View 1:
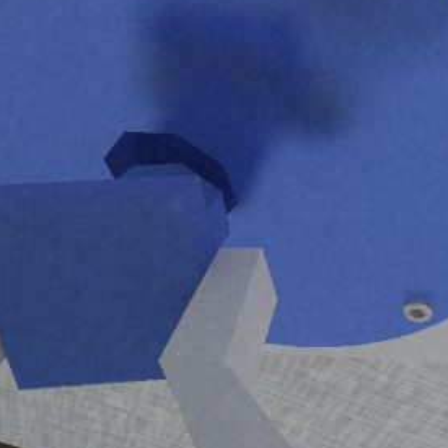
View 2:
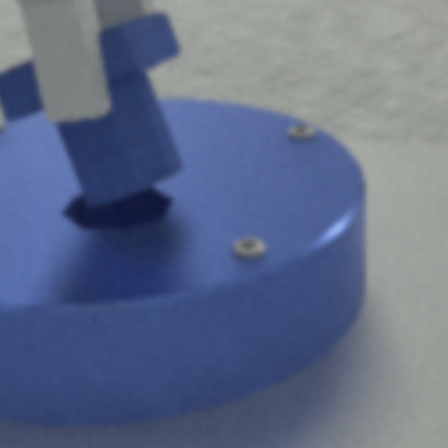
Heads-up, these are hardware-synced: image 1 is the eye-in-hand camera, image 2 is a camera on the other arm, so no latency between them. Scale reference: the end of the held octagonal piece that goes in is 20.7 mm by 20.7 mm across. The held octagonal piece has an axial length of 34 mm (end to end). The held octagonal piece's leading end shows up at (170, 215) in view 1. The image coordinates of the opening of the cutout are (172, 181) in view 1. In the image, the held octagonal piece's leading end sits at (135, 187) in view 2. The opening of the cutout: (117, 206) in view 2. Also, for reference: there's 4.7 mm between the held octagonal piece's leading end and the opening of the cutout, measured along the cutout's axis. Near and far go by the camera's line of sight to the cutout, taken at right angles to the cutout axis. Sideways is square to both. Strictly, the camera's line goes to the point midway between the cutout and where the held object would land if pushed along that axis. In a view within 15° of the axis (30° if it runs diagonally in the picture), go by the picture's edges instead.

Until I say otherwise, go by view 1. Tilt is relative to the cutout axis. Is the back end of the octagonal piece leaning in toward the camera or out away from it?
toward

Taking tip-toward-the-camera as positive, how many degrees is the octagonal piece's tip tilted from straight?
-23 degrees

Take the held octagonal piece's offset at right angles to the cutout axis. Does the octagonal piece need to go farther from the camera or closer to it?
Closer to the camera, by 3.4 mm.

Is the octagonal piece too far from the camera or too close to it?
Too far from the camera, by 3.4 mm.

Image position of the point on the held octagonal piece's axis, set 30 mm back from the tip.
(102, 289)

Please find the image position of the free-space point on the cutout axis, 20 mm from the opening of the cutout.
(121, 256)

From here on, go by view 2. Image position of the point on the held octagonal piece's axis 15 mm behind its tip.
(110, 122)

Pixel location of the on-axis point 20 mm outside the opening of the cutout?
(109, 120)

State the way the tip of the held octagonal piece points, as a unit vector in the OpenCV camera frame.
[0.36, 0.92, 0.15]

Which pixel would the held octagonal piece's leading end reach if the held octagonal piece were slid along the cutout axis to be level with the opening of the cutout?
(137, 207)

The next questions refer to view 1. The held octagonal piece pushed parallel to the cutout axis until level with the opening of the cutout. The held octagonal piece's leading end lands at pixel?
(181, 199)

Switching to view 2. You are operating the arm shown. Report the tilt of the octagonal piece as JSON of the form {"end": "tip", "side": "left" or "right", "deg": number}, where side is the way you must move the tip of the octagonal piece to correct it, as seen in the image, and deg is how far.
{"end": "tip", "side": "left", "deg": 16}

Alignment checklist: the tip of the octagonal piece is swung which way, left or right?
right

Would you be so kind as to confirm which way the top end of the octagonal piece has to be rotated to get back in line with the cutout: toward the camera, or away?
Toward

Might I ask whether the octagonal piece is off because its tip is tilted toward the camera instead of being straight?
Yes
